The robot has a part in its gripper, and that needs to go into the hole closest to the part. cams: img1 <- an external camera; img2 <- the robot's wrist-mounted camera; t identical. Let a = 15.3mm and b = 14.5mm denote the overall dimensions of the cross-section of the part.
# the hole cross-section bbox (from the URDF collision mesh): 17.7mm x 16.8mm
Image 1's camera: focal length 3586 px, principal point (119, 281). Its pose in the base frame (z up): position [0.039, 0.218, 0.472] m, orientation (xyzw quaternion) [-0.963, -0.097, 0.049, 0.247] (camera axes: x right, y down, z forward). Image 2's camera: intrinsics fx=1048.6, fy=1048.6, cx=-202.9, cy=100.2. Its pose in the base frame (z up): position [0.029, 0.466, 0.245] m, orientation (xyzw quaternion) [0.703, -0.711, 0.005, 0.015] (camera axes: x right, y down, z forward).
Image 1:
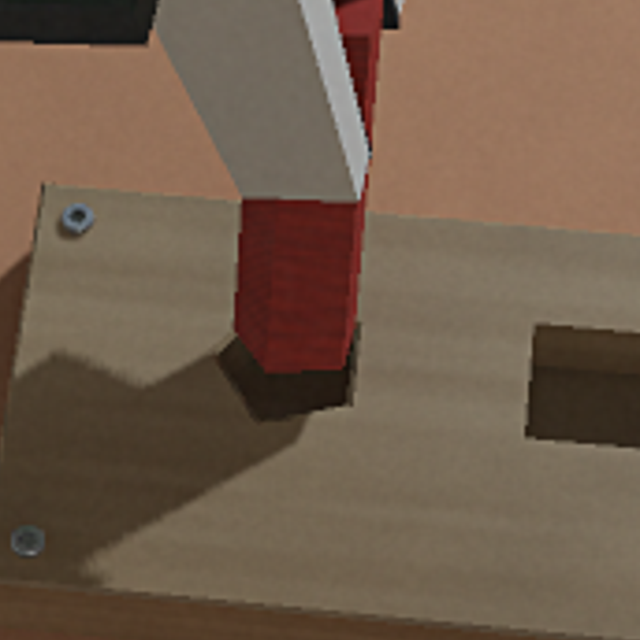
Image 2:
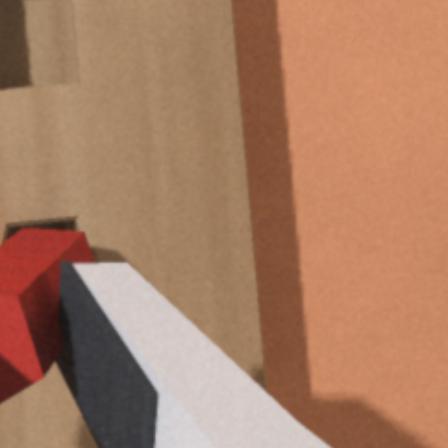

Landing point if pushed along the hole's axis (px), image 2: (45, 265)
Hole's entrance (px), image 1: (290, 358)
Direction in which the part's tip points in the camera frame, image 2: [0.41, -0.04, 0.91]
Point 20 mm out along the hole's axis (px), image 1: (290, 280)
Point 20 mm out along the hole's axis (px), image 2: (85, 295)
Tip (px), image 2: (53, 271)
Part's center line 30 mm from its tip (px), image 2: (11, 313)
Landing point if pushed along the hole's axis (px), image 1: (297, 356)
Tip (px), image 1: (296, 339)
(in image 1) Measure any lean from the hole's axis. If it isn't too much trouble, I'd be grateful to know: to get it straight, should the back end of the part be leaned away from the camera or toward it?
Toward
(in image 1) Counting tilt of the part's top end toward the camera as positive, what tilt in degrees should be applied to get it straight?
25°
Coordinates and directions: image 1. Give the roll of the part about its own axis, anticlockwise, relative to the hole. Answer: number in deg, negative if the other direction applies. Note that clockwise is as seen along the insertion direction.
-5
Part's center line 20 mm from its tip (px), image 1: (307, 205)
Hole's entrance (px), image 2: (48, 270)
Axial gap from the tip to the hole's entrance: 4.7 mm
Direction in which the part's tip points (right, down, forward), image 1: [-0.03, 0.81, 0.58]
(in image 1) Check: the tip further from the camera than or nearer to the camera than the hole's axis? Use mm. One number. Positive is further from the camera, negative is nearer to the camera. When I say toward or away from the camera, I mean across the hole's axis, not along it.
0.2
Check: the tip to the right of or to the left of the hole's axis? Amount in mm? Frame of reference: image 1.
Right, 0.8 mm
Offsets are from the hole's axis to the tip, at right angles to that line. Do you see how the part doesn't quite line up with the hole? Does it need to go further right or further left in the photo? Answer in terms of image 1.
It needs to go further left.
